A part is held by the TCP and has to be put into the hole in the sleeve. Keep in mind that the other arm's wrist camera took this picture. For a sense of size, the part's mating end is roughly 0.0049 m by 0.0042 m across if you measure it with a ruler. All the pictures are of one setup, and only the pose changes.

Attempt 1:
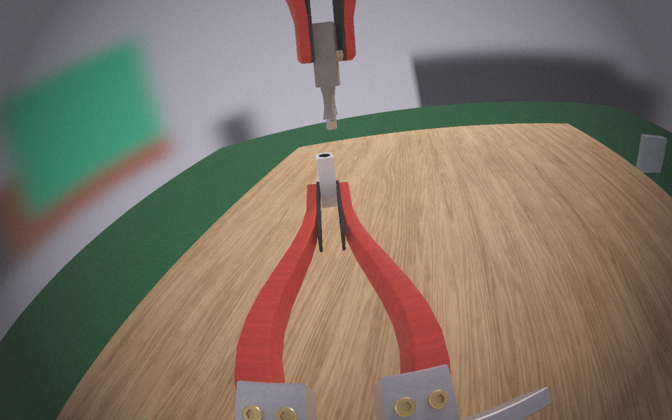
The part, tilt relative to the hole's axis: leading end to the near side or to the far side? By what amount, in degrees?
0°
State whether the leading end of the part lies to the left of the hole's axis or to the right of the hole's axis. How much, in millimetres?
4 mm right
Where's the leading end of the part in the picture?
(331, 128)
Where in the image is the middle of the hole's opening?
(324, 155)
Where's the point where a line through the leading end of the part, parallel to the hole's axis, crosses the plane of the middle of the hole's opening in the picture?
(333, 153)
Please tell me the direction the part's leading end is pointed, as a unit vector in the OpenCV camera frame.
[0.07, 0.86, 0.50]

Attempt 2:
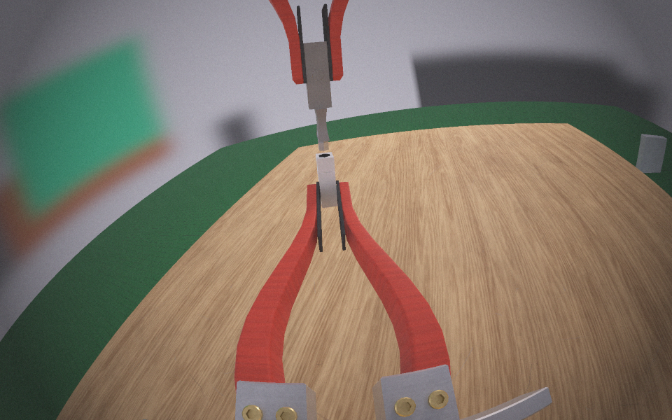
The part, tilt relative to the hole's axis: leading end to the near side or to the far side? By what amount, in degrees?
0°
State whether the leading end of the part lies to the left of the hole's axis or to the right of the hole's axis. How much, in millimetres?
0 mm
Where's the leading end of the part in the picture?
(323, 149)
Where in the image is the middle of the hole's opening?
(324, 155)
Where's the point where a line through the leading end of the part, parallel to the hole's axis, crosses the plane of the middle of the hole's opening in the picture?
(324, 155)
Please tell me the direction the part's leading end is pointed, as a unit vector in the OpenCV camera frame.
[0.07, 0.86, 0.50]

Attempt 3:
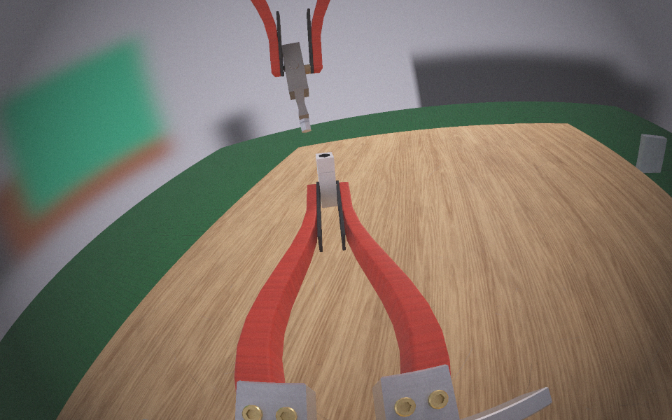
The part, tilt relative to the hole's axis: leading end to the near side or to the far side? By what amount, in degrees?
27° to the near side
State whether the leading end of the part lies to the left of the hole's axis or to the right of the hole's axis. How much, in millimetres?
7 mm left
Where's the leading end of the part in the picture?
(306, 131)
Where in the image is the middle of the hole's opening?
(324, 155)
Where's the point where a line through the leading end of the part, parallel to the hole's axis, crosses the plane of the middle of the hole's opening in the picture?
(308, 152)
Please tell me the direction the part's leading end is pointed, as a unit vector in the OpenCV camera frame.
[0.20, 0.98, 0.06]

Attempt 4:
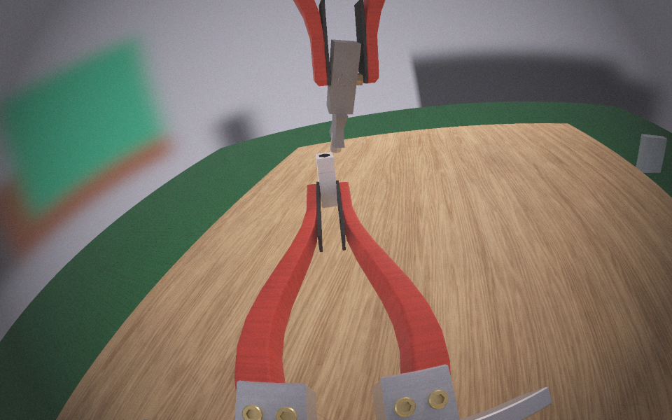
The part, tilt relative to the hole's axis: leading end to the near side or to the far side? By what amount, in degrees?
14° to the far side
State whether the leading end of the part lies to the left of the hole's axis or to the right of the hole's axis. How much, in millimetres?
5 mm right
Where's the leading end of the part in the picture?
(335, 150)
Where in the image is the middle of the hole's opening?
(324, 155)
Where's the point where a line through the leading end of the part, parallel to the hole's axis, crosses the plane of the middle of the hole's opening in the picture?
(335, 156)
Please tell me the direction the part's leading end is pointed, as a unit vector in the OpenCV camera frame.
[-0.08, 0.73, 0.68]

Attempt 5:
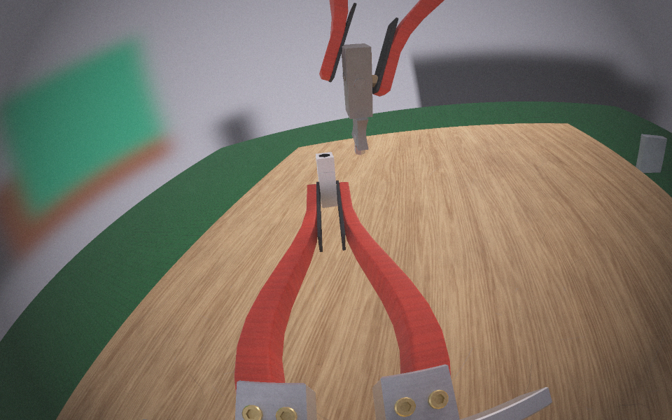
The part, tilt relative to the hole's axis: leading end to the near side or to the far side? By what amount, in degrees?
15° to the far side
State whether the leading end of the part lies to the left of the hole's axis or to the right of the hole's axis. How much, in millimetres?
16 mm right
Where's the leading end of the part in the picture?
(360, 152)
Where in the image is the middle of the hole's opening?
(324, 155)
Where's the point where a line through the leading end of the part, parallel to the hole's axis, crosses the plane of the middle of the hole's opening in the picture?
(360, 153)
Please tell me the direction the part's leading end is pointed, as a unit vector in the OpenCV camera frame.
[0.08, 0.70, 0.71]
